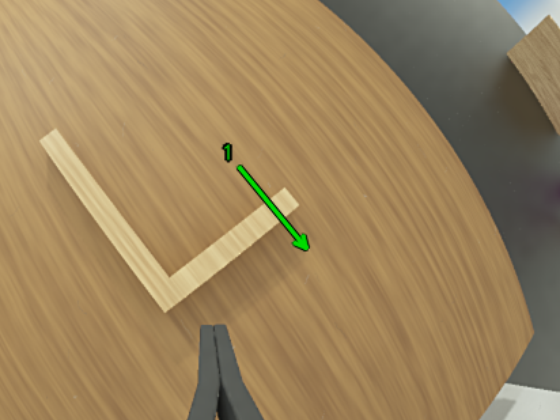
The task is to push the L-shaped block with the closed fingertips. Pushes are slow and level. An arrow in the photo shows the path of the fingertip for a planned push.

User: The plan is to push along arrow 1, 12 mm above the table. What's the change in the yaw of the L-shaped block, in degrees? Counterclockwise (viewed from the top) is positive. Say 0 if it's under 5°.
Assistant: -27
